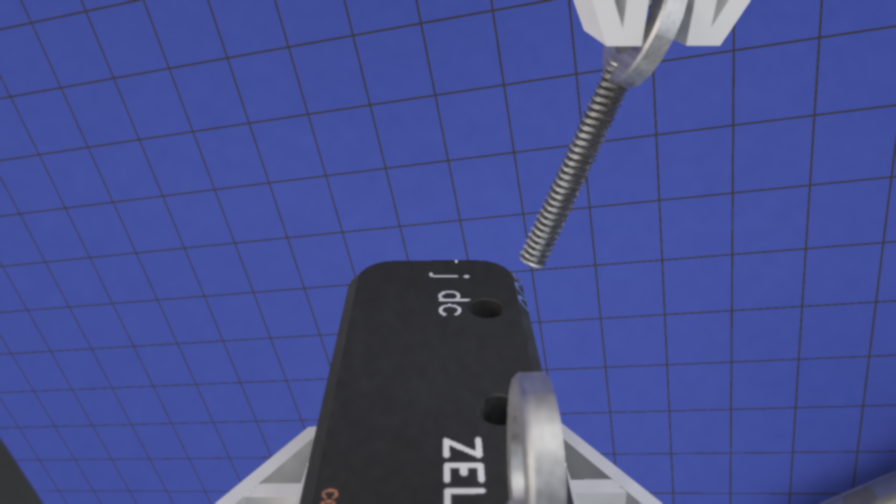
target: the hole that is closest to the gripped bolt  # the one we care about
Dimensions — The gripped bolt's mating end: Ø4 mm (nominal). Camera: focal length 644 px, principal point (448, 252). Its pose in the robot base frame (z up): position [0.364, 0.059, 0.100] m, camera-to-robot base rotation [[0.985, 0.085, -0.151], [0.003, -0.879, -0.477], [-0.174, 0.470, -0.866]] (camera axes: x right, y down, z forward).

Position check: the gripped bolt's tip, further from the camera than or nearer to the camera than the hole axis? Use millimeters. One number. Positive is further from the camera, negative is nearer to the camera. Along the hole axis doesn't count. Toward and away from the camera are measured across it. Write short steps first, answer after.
Tip at (531, 261), hole at (486, 307)
Gap along the axis ≈ 8.7 mm
Pushed straight in, it lands at (527, 313)
Its miss has a component of 3.4 px nearer to the camera
Scale that way ≈ 3.77 px/mm
Offset = 3.4 / 3.77 = 0.9 mm
So: -0.9
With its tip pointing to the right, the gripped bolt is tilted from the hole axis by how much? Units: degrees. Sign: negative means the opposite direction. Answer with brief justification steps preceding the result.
Tip at (531, 261)
30 mm back along its center line: (630, 49)
If it were straight, that would be at (548, 34)
The difference has a component of 83.7 px to the right
At about 8.71 px/mm, that's 83.7 / 8.71 = 9.6 mm
Its rear end leans asin(9.6 / 30) = 19° that way, so its tip points to the left
So: -19
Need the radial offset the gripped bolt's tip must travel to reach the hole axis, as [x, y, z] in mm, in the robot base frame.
[-6.1, 0.0, -0.5]
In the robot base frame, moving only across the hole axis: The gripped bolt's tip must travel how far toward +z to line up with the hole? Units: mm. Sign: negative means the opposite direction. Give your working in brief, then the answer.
Move to the right ≈ -6.0 mm, along [1.00, 0.00, -0.06]
Move further from the camera ≈ 0.9 mm, along [-0.06, -0.01, -1.00]
z: -6.0 × -0.06 + 0.9 × -1.0 = -0.5 mm
So: -0.5
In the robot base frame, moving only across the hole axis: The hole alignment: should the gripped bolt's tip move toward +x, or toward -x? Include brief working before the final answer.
Move to the right ≈ -6.0 mm, along [1.00, 0.00, -0.06]
Move further from the camera ≈ 0.9 mm, along [-0.06, -0.01, -1.00]
x: -6.0 × 1.0 + 0.9 × -0.06 = -6.1 mm
So: -x
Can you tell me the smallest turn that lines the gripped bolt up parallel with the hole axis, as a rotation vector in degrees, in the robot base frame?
[3, 0, 19]
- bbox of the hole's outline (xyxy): [469, 298, 503, 317]
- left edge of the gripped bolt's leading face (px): (518, 256)
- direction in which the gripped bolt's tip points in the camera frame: [-0.33, 0.83, 0.45]
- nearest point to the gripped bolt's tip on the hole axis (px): (488, 255)
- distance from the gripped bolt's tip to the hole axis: 6.1 mm
